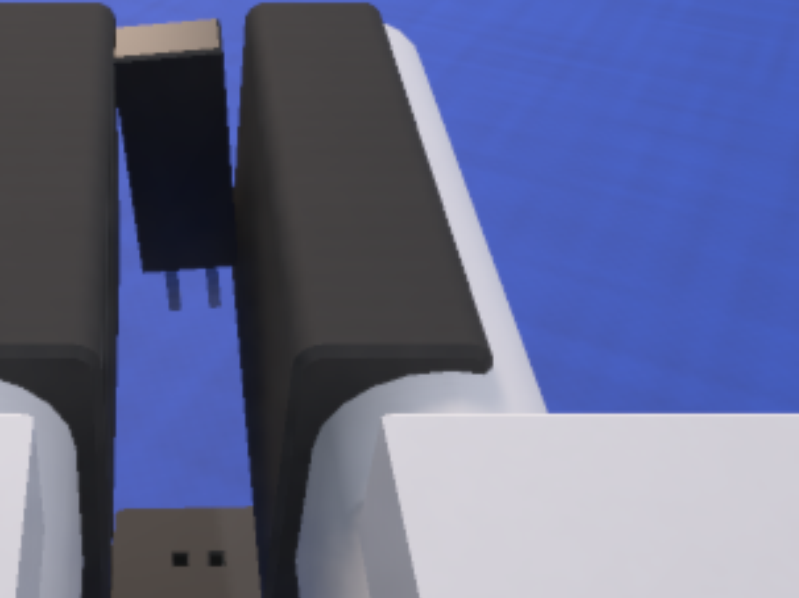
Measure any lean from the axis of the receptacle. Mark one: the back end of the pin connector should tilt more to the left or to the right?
right

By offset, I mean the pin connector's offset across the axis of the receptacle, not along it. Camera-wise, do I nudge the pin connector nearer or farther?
nearer

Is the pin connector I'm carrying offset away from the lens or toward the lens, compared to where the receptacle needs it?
It's offset away from the lens.

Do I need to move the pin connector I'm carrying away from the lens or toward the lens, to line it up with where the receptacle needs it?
I need to move it toward the lens.

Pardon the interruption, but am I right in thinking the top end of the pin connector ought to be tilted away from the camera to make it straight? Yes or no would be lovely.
Yes
